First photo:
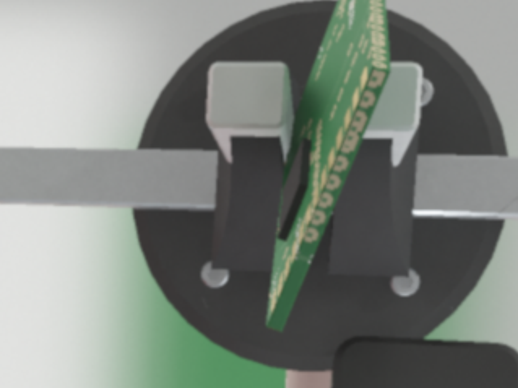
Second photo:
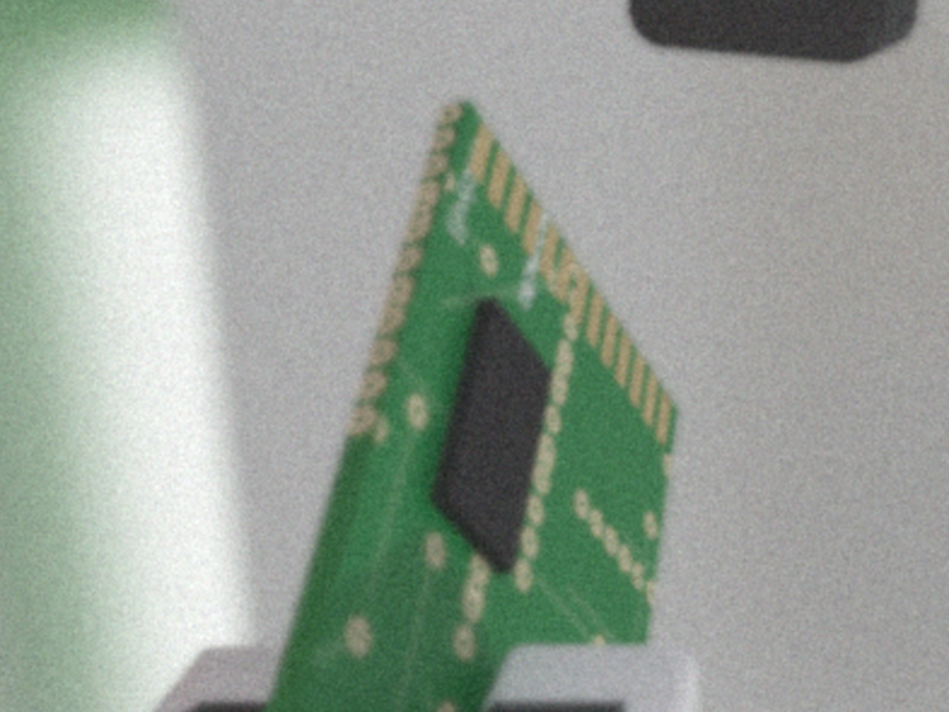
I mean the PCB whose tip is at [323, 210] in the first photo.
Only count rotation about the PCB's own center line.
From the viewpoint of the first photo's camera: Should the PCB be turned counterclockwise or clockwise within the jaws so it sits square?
Counterclockwise
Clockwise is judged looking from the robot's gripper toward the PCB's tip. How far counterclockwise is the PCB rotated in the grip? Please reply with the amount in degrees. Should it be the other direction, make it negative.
17
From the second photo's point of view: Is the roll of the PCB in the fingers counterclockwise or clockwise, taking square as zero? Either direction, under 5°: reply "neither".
Counterclockwise
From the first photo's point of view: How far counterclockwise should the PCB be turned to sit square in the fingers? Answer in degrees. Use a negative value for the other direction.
17
